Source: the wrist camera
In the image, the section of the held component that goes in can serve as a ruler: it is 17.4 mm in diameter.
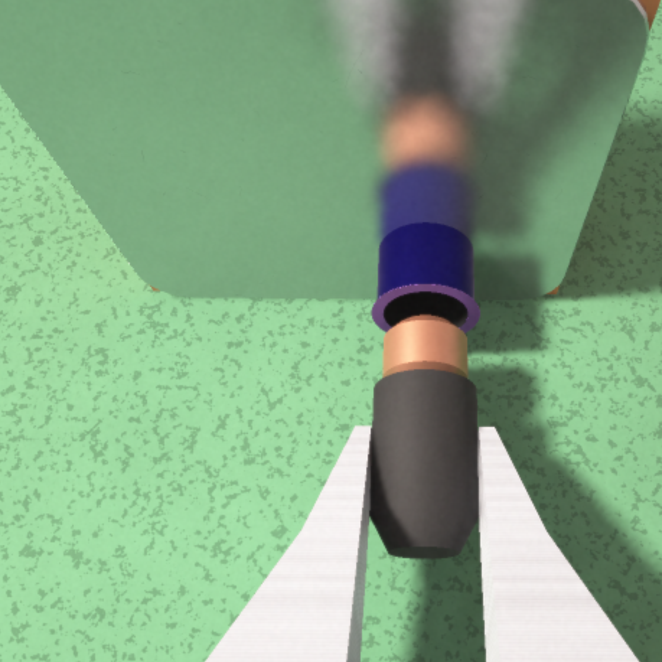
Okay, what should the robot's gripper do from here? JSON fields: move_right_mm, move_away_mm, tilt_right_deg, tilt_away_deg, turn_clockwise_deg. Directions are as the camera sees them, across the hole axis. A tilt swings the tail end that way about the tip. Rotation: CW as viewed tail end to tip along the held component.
{"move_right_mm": 0.0, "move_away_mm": 0.2, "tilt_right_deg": 0, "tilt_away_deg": 0, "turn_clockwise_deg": 0}

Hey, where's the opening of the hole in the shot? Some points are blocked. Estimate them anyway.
(425, 315)

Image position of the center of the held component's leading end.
(425, 330)

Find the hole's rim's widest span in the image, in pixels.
85 px

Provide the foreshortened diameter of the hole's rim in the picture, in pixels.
45 px

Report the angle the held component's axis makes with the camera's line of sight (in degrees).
60°

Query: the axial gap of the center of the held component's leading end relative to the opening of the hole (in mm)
4 mm

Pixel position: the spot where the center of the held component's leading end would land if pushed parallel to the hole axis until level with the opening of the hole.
(425, 314)

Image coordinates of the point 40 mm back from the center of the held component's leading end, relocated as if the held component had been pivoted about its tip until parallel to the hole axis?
(424, 517)
